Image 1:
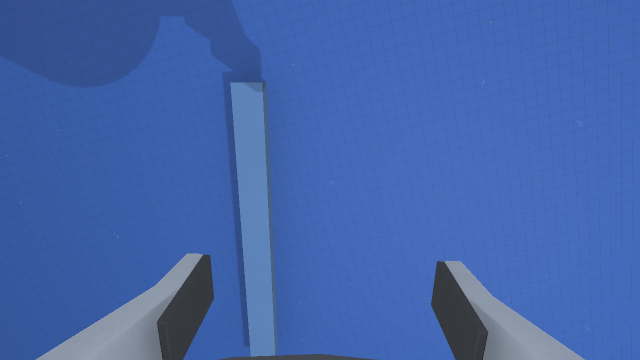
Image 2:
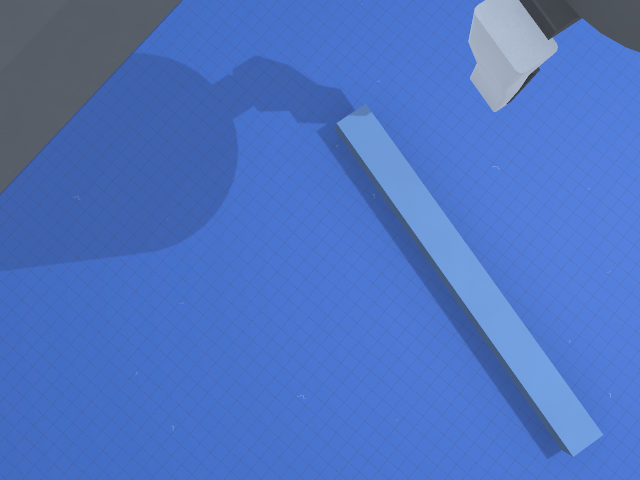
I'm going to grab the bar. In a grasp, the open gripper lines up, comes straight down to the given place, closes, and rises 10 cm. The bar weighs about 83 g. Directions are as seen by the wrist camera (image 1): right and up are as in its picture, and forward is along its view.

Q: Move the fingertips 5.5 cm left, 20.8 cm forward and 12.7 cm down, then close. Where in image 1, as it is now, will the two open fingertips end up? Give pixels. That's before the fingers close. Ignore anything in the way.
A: [224, 349] and [300, 351]

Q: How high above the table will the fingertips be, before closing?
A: 0.4 cm

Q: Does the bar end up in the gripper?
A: Yes.

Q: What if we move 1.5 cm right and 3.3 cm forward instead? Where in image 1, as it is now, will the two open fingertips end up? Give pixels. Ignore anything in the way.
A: [272, 254] and [442, 259]

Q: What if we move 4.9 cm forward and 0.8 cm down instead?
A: [245, 264] and [398, 268]
